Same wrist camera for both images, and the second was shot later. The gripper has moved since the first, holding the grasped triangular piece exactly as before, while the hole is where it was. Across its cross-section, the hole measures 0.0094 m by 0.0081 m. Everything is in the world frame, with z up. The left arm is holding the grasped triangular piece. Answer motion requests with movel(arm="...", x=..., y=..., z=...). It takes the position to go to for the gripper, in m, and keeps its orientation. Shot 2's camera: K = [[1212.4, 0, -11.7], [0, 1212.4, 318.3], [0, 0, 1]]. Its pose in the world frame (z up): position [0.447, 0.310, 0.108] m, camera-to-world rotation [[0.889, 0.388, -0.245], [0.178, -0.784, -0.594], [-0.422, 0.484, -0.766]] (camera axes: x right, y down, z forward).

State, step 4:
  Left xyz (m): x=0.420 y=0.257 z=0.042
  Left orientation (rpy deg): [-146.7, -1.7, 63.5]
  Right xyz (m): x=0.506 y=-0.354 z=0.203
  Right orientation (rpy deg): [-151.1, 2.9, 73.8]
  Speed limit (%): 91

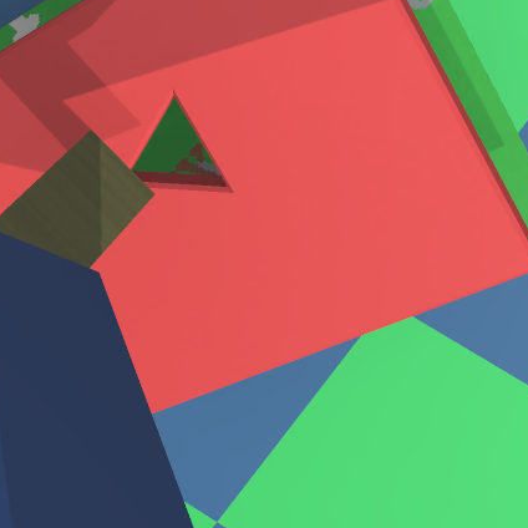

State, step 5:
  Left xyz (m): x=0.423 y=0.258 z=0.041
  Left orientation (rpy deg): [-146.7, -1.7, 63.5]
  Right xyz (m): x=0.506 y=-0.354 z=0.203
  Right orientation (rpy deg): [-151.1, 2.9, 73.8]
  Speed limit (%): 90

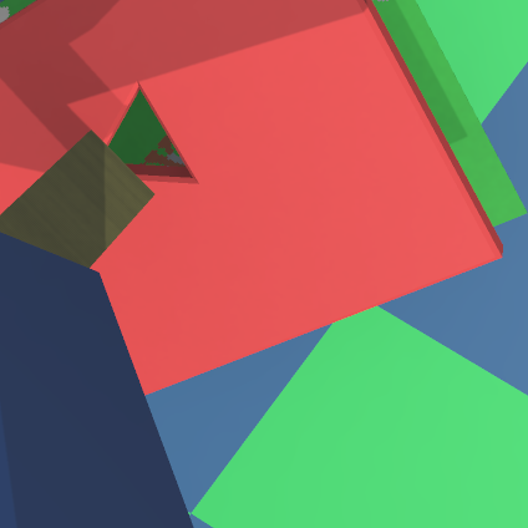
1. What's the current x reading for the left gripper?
0.423

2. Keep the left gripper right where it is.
movel(arm="left", x=0.423, y=0.258, z=0.041)
